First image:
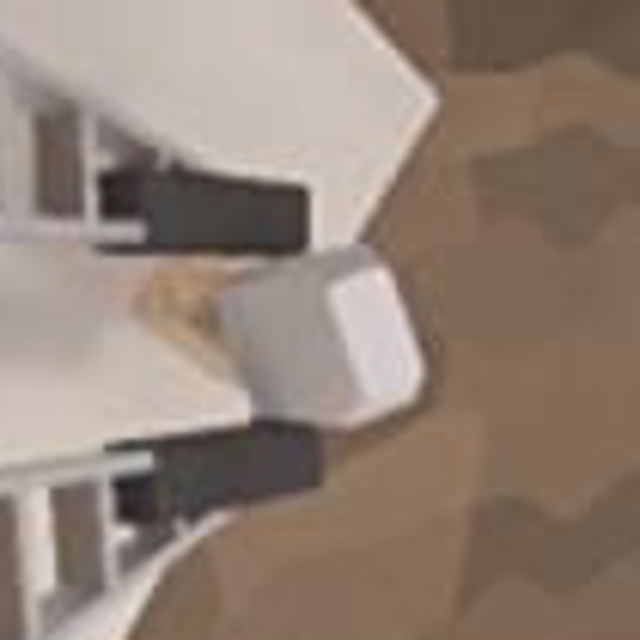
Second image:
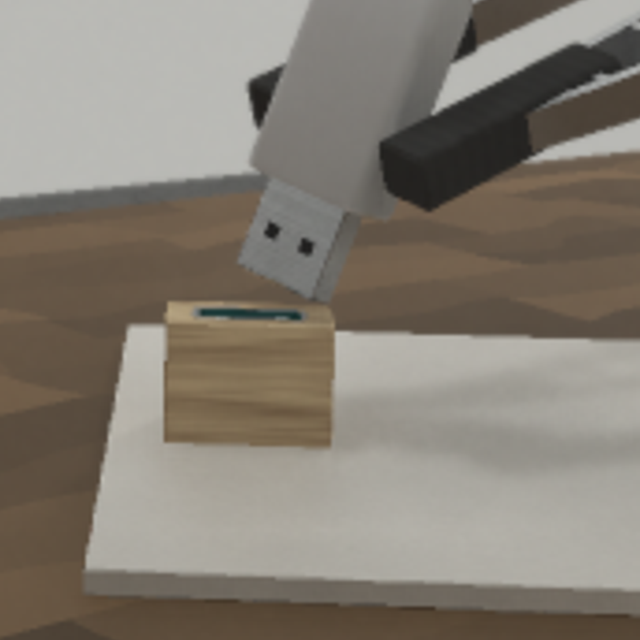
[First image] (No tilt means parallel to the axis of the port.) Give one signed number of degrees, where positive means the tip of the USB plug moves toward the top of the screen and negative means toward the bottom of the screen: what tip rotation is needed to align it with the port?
5.2
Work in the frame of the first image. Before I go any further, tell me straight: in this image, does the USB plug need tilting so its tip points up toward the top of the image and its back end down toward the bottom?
Yes
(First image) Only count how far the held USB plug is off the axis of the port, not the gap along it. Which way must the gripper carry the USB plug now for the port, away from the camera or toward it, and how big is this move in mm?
Away from the camera, 5.4 mm.
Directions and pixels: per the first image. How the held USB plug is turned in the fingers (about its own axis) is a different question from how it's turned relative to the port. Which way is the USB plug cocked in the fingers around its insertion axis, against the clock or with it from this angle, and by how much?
Against the clock, 18.0°
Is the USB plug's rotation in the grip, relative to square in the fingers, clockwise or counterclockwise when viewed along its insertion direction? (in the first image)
Counterclockwise
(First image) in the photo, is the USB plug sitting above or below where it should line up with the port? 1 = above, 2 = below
2
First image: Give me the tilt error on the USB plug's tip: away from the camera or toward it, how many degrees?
Away from the camera, 19.1°
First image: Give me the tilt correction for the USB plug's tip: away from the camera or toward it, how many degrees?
Toward the camera, 19.1°
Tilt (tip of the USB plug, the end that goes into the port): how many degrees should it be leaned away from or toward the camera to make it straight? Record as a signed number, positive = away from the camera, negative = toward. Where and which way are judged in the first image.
-19.1°
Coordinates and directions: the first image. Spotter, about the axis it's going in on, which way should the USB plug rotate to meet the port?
Counterclockwise
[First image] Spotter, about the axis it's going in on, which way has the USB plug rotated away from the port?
Clockwise
